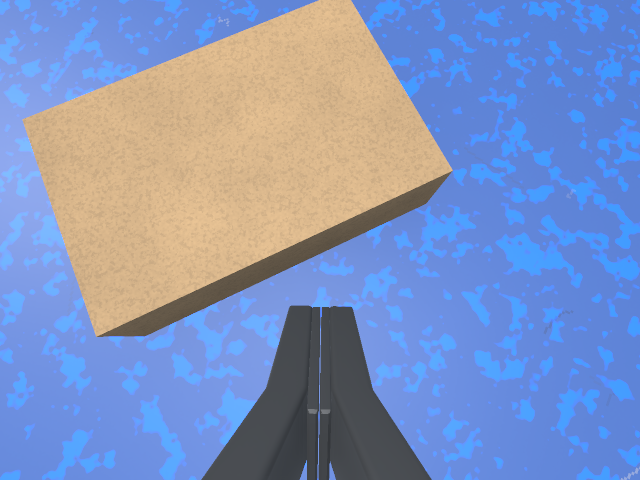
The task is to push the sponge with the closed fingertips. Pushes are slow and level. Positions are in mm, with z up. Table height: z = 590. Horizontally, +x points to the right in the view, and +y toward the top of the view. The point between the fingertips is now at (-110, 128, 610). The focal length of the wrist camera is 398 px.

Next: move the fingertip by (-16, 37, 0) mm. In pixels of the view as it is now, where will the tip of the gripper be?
(263, 199)

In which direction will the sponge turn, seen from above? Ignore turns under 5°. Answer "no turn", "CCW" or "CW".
no turn
